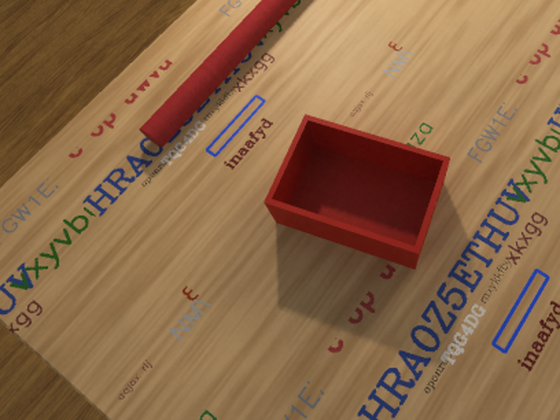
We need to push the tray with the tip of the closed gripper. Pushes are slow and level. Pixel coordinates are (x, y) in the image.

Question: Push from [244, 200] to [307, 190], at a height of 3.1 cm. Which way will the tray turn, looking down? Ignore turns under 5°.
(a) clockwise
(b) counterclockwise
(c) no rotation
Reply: c
